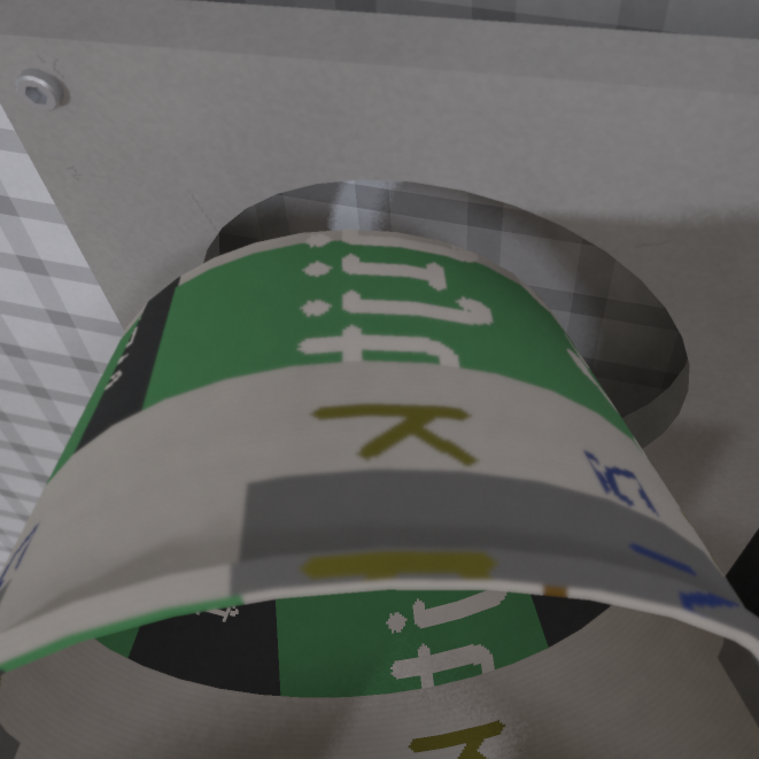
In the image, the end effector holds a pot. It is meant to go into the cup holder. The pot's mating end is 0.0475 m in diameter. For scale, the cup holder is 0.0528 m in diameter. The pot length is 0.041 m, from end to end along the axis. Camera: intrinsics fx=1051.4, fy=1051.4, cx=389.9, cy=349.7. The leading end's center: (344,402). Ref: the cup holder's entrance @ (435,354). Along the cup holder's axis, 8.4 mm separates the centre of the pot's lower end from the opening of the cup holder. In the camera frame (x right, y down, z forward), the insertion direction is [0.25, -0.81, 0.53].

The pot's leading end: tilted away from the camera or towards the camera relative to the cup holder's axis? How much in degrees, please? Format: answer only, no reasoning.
11.8° away

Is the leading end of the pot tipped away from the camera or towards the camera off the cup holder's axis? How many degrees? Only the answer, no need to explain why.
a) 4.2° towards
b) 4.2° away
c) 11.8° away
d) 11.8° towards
c

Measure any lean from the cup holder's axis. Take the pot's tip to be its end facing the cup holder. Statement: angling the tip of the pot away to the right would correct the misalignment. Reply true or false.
true

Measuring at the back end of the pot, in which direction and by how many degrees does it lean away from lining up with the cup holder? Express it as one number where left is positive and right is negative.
-16.6°
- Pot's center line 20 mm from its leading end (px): (353,572)
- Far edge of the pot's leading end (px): (323,527)
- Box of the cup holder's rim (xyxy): [202, 180, 689, 476]
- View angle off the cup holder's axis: 57.4°
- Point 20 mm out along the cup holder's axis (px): (389,521)
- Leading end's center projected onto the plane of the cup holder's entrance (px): (364,337)
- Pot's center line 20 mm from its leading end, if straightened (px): (286,580)
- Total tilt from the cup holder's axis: 20.3°
